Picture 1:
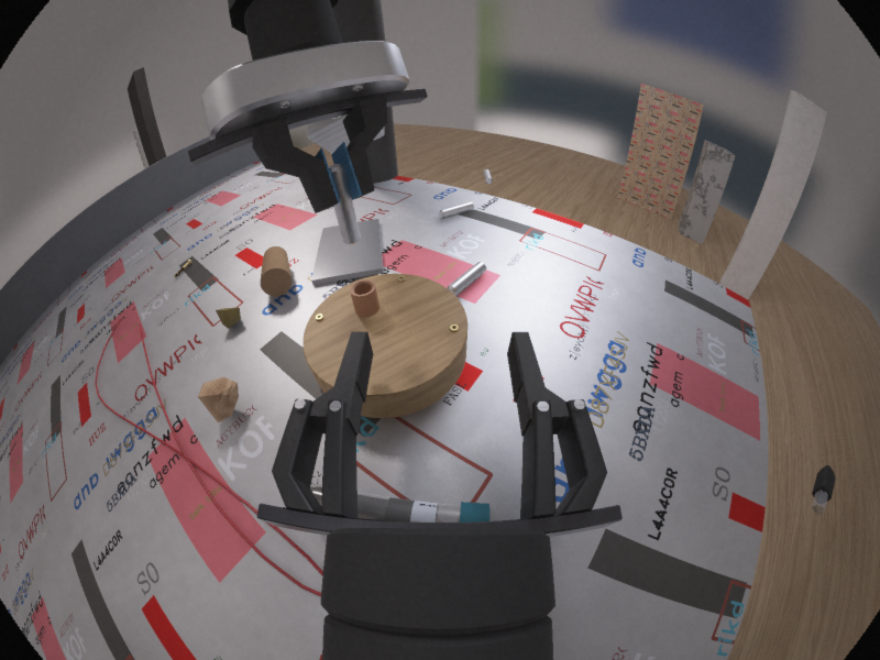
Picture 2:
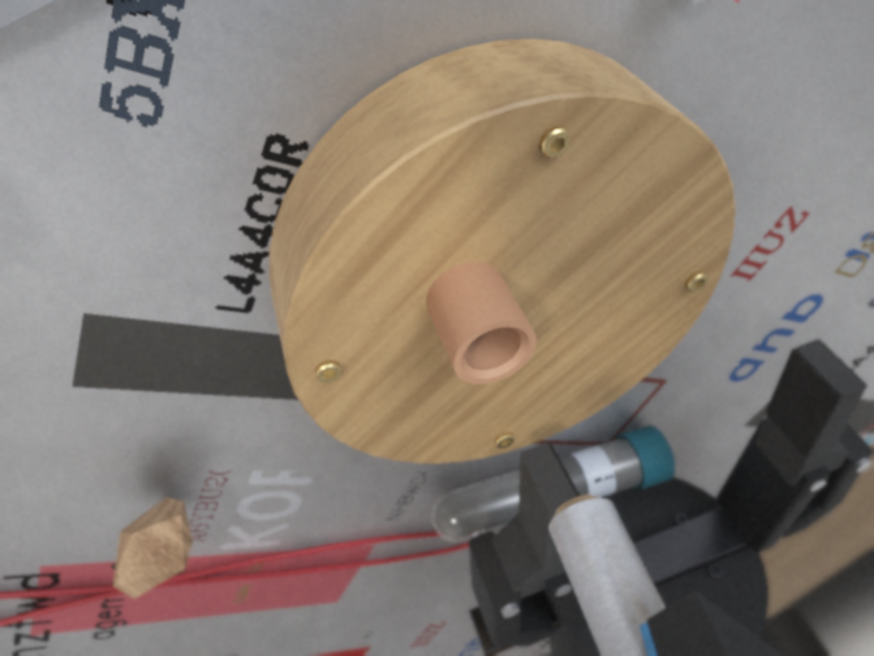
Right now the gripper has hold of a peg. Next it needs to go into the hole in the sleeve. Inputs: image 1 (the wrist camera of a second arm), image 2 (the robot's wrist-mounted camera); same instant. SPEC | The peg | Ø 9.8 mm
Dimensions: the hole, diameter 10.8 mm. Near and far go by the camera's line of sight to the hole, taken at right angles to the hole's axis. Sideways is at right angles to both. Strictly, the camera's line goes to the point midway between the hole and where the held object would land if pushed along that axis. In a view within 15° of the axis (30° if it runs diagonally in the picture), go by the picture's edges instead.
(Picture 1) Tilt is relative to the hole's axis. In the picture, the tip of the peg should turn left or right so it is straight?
left

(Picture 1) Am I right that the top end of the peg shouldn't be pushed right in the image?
No
